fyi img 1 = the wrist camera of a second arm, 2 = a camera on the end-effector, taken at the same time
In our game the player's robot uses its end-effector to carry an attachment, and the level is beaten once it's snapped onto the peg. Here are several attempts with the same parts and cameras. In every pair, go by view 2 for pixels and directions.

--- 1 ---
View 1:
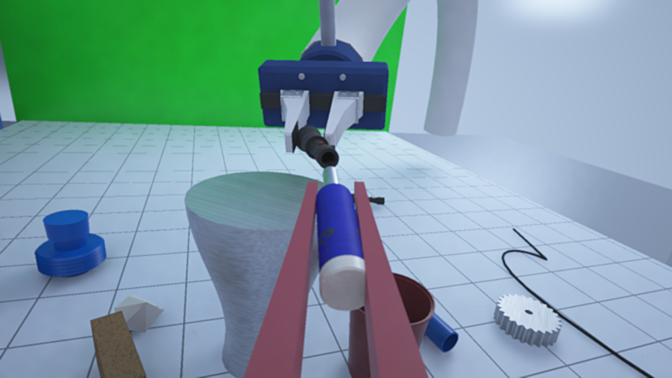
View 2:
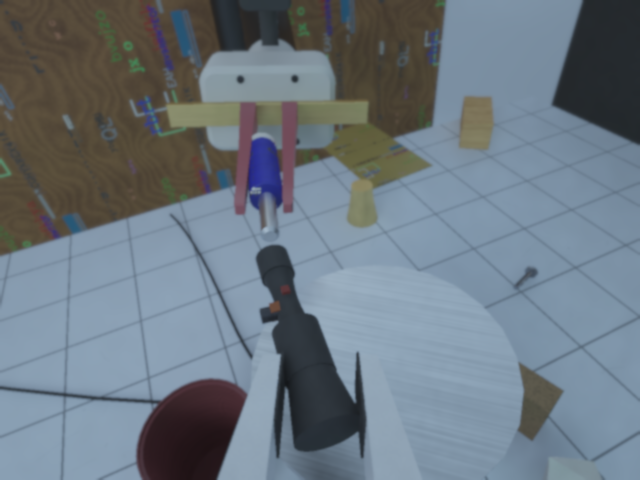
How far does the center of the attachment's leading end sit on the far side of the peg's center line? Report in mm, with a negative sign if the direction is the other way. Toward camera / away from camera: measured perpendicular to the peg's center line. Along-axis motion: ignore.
-1.7
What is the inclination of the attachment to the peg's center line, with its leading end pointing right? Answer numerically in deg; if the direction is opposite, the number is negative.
-9
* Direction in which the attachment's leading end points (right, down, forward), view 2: [-0.30, -0.67, 0.68]

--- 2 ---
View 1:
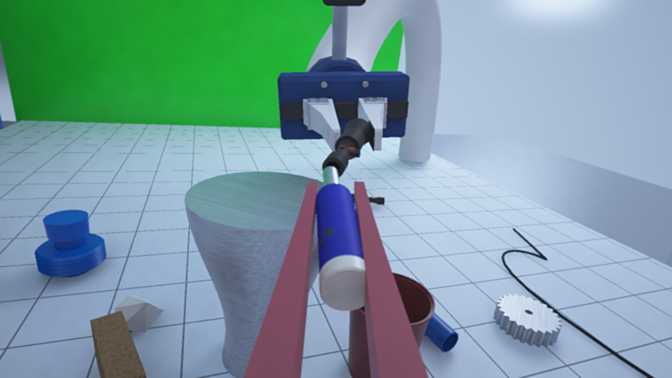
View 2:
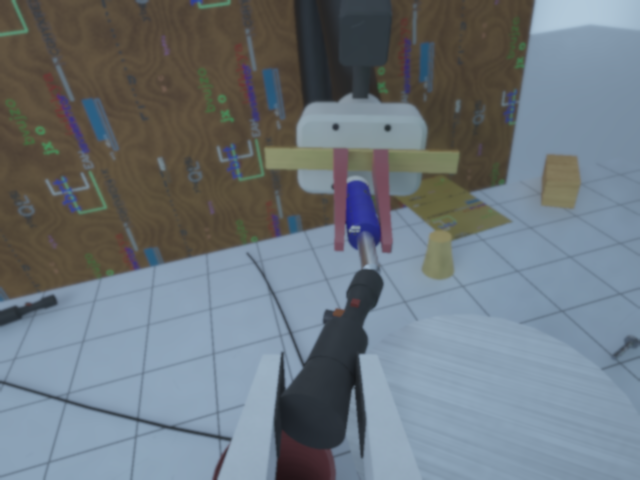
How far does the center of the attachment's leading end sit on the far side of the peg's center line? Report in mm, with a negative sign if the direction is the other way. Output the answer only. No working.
-0.4
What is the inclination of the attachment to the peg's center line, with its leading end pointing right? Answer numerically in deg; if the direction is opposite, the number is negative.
18
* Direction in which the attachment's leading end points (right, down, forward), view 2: [0.32, -0.45, 0.83]

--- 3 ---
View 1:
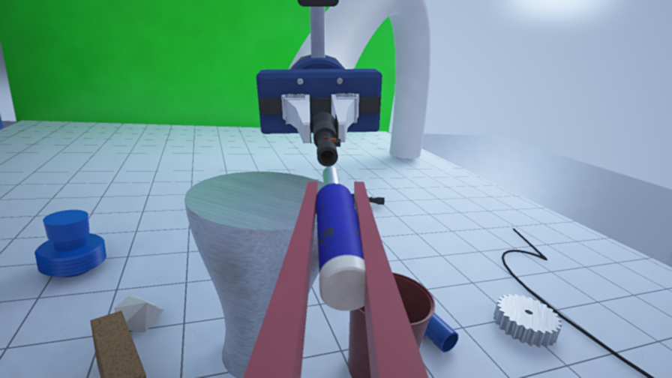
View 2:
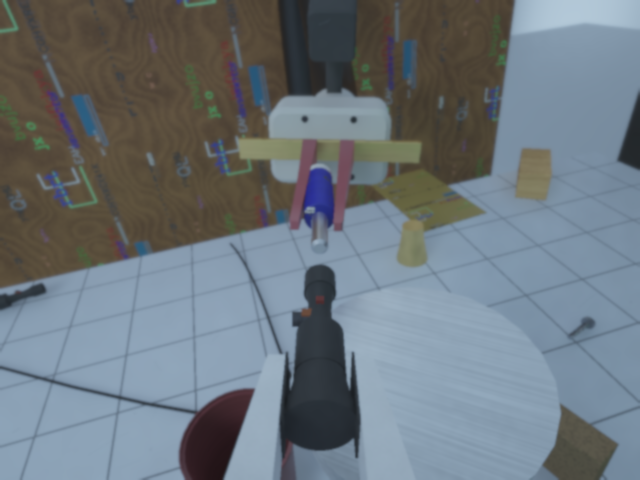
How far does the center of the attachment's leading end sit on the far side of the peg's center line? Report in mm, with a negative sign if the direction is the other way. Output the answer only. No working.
-0.1
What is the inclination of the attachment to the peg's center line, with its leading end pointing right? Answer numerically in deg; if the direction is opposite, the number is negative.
0
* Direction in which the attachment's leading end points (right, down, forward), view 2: [0.00, -0.49, 0.87]

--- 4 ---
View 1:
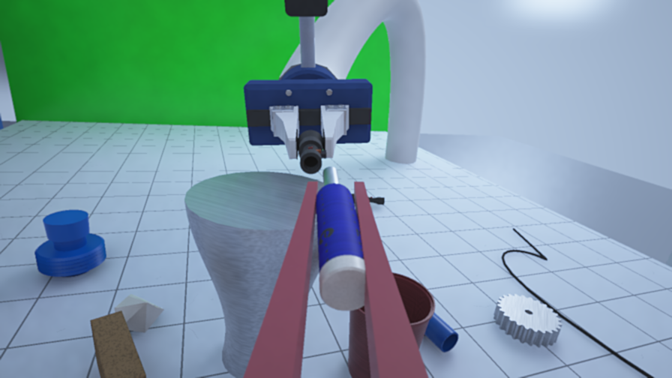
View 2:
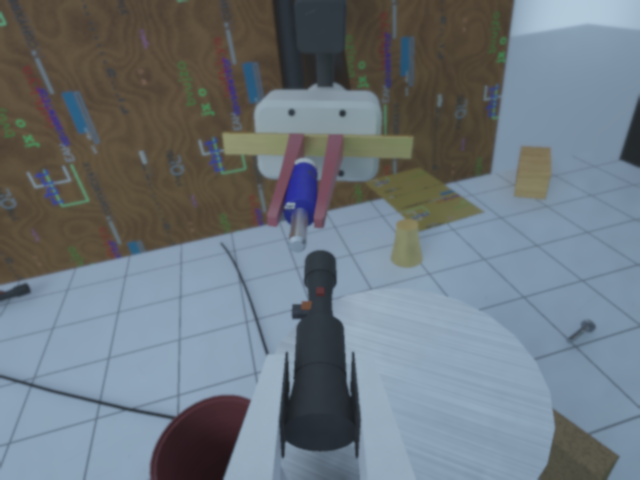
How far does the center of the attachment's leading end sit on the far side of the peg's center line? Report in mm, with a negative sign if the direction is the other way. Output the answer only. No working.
-0.8
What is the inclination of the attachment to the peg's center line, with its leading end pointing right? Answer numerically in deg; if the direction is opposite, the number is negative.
0
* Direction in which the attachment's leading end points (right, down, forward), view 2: [0.00, -0.62, 0.79]

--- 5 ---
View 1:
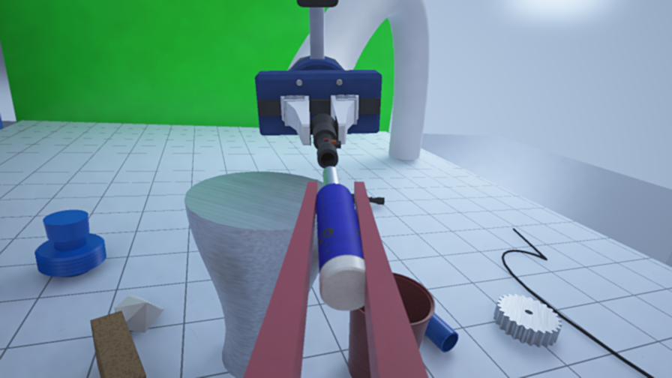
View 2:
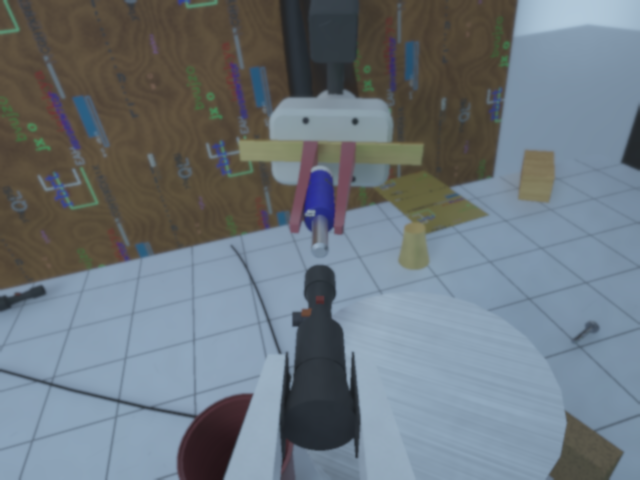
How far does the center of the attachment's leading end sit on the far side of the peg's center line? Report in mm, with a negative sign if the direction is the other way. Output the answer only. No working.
0.0
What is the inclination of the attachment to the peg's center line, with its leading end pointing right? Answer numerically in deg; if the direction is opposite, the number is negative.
0
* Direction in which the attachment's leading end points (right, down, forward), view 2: [0.00, -0.49, 0.87]
